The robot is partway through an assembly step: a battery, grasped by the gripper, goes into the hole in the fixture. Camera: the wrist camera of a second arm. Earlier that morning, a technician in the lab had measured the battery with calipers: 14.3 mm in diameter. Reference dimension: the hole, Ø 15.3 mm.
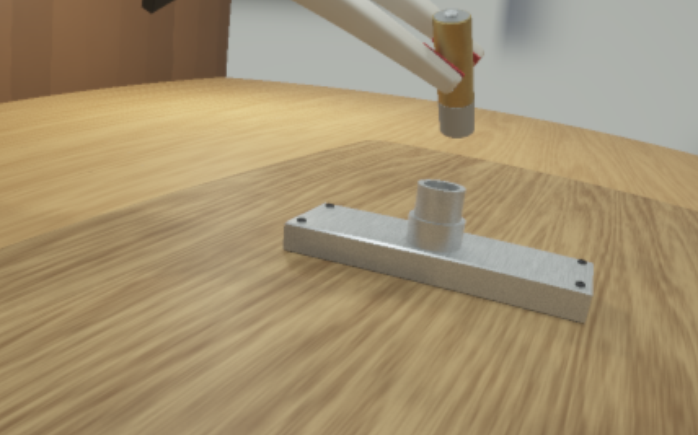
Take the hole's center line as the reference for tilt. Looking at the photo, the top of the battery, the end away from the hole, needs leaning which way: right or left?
right
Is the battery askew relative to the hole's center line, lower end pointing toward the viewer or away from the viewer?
Away
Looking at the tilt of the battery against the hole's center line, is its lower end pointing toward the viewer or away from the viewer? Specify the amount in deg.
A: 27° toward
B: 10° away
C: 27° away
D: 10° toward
C
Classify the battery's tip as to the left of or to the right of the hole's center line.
Right
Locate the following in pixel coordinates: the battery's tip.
(457, 129)
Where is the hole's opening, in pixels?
(442, 185)
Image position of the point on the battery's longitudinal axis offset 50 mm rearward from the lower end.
(451, 15)
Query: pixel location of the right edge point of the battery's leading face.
(474, 130)
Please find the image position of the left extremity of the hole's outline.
(423, 182)
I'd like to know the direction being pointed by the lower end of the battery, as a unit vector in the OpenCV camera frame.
[0.16, 0.65, 0.74]
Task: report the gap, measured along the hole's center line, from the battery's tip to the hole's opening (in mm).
24.1 mm
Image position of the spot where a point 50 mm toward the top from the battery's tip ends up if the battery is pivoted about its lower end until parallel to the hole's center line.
(472, 7)
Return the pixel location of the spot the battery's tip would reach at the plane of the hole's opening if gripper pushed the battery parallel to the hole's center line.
(449, 186)
